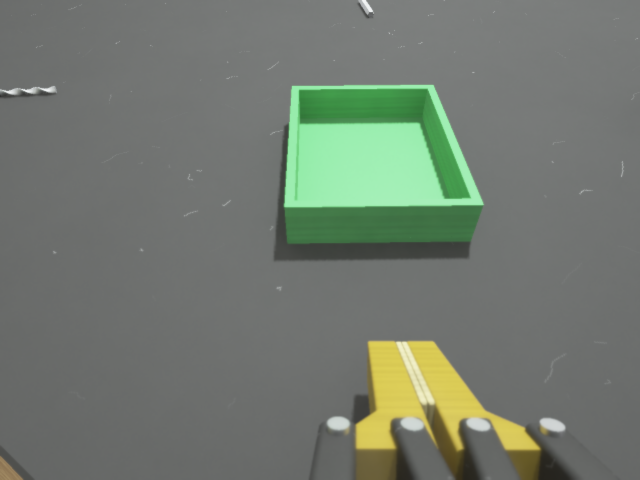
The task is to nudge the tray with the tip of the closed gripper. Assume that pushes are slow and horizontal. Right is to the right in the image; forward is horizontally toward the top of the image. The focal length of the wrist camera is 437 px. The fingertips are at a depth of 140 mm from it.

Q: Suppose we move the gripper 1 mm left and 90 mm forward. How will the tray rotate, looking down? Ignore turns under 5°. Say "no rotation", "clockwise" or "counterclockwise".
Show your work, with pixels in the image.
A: The push goes from [400, 361] to [373, 184].
In the image, it goes mostly up.
The center of mass is at [369, 159]. Projected to the push's height, it's at [370, 151].
The push's line passes through the center of mass.
Pushing up, through the center of mass, slides it with almost no turn.
Answer: no rotation

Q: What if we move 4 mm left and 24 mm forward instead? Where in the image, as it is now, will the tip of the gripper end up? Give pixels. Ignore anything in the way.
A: [380, 300]

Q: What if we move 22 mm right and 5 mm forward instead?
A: [464, 347]

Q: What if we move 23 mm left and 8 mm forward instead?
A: [328, 340]

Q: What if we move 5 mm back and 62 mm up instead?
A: [442, 234]
